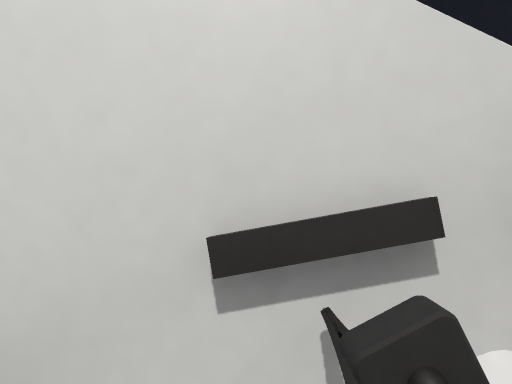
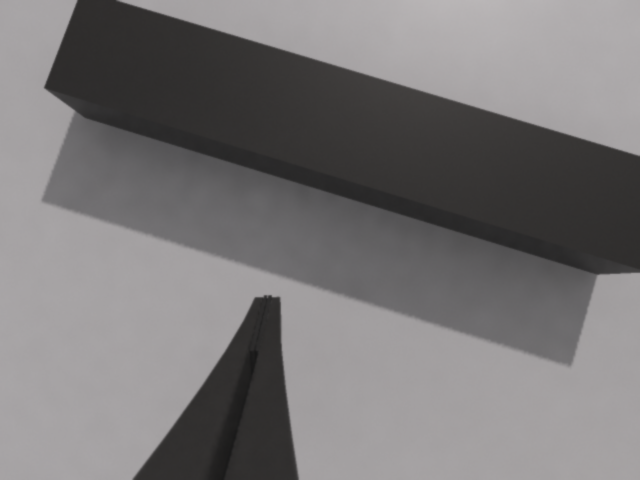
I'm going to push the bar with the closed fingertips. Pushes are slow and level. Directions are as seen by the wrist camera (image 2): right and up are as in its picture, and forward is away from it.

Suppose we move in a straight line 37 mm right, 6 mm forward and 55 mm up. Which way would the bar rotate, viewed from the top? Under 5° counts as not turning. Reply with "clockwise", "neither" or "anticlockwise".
anticlockwise

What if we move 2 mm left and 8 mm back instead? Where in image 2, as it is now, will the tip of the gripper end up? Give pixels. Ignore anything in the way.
(256, 313)

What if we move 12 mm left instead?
(223, 308)
